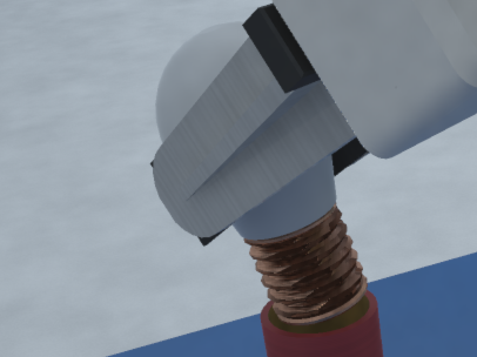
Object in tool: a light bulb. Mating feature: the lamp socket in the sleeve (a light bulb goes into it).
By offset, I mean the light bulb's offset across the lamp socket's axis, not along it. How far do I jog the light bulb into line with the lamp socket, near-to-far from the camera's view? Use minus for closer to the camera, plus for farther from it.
+1.5 mm

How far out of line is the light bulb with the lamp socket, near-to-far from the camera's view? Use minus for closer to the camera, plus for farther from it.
-1.5 mm

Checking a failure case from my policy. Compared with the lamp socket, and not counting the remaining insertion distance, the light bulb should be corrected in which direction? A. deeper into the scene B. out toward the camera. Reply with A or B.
A

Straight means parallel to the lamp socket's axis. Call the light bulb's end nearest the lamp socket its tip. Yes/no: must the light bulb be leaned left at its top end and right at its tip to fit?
no

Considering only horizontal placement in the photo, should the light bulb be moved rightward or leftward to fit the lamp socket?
It should be moved leftward.
